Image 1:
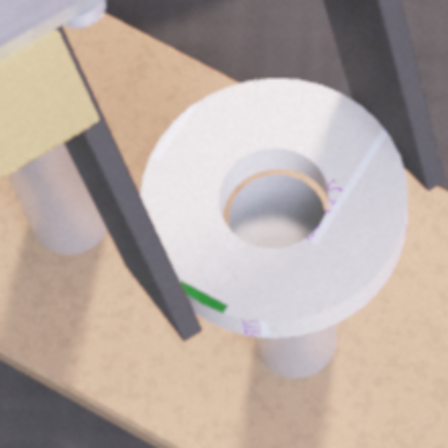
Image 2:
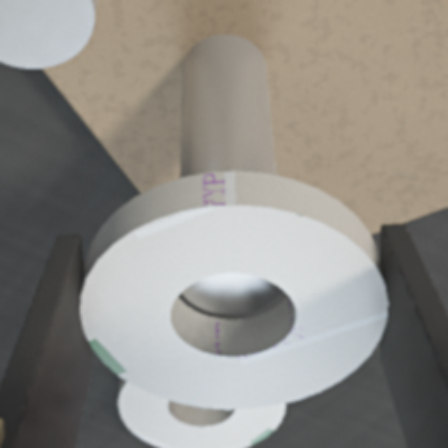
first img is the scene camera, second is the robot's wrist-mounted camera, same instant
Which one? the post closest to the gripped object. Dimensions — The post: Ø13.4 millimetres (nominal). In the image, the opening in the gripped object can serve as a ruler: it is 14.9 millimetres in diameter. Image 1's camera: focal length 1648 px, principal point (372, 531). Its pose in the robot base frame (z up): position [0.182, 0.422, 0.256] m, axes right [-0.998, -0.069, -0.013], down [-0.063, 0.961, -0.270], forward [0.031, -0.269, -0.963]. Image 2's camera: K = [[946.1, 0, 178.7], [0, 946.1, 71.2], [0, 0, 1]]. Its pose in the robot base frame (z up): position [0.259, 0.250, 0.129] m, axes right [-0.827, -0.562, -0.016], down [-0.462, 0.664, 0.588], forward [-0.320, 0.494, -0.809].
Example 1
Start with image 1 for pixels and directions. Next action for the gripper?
It's lined up and straight, so guide it straight on.
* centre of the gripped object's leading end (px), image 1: (276, 217)
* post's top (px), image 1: (277, 218)
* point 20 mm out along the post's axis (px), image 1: (266, 146)
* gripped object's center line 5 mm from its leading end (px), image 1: (274, 200)
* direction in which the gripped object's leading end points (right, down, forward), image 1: [0.02, 0.27, 0.96]
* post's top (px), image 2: (231, 278)
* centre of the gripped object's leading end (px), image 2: (231, 279)
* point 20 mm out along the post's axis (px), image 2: (237, 423)
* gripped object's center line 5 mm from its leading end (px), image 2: (233, 311)
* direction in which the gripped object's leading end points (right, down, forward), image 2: [0.02, -0.58, 0.81]
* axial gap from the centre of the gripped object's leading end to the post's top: 0.3 mm
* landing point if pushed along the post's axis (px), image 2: (231, 278)
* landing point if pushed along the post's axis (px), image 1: (277, 218)

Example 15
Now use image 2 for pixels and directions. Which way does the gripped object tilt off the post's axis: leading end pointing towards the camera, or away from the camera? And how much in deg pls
0°
